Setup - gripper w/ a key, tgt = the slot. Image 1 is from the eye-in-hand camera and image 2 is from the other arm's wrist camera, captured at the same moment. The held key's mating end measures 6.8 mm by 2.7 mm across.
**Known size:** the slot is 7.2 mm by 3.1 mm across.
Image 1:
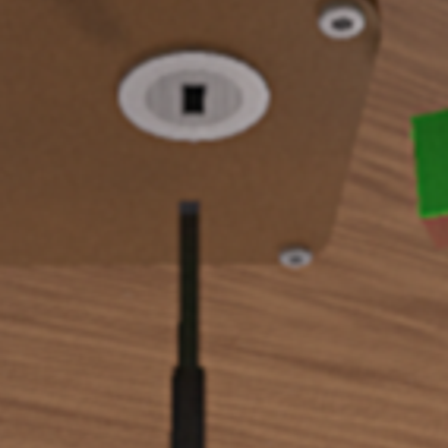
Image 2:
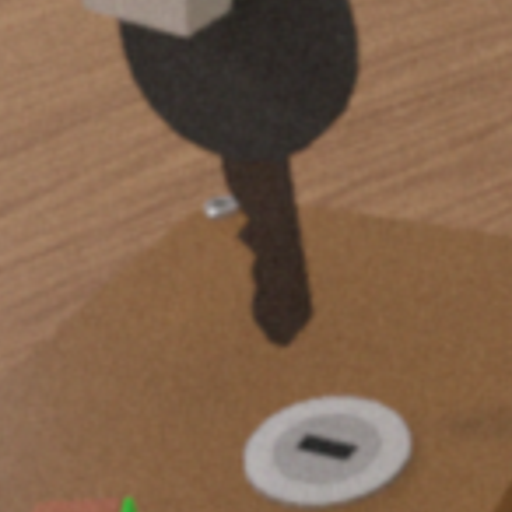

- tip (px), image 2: (285, 339)
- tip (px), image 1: (190, 204)
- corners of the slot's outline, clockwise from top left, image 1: (181, 82), (206, 82), (205, 115), (182, 115)
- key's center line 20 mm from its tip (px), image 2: (257, 177)
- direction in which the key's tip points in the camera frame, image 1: [0.00, -0.95, 0.32]
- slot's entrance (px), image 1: (193, 99)

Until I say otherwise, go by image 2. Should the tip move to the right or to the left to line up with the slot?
right

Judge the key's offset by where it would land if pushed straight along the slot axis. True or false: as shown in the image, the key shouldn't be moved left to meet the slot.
True
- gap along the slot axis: 14.0 mm
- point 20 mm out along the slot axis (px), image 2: (301, 300)
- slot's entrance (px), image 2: (326, 447)
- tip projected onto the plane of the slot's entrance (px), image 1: (190, 113)

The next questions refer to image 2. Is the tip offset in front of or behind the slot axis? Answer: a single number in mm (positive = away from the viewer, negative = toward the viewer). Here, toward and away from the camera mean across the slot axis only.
2.3

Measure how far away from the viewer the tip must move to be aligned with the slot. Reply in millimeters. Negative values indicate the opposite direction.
-2.3
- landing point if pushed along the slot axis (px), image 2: (304, 439)
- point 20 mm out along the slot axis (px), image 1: (193, 234)
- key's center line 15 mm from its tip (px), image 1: (189, 314)
